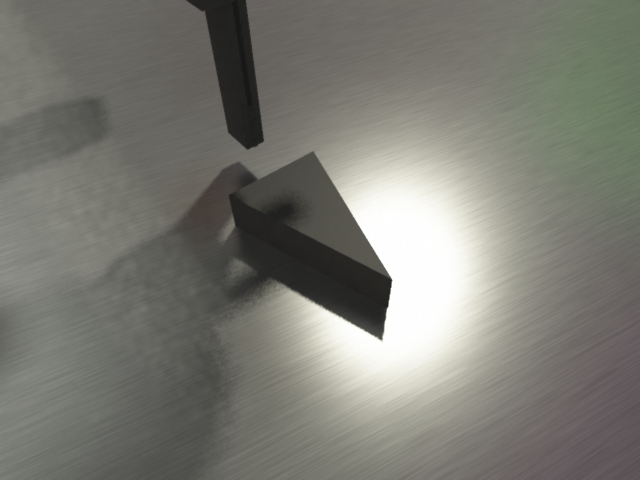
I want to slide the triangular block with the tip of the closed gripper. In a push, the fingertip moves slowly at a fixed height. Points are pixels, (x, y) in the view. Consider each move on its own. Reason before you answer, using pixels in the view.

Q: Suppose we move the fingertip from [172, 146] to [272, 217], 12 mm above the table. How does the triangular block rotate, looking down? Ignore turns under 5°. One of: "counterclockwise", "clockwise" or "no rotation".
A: Center of mass: [308, 219]
Looking along the push, its line passes 11 mm right of the center of mass.
Pushing on the right turns it counterclockwise.
Answer: counterclockwise

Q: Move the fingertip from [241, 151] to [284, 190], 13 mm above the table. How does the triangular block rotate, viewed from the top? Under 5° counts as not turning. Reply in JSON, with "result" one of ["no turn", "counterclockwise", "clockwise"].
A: Center of mass: [308, 219]
The line of the push goes through the center of mass.
That leaves almost no lever to turn it.
Answer: {"result": "no turn"}

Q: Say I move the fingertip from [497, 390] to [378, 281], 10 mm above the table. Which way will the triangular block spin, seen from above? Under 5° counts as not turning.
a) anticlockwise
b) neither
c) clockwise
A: Center of mass: [308, 219]
The line of the push goes through the center of mass.
That leaves almost no lever to turn it.
Answer: b

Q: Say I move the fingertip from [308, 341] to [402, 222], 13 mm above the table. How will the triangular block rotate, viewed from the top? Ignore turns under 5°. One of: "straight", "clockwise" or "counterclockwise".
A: Center of mass: [308, 219]
Looking along the push, its line passes 32 mm right of the center of mass.
Pushing on the right turns it counterclockwise.
Answer: counterclockwise
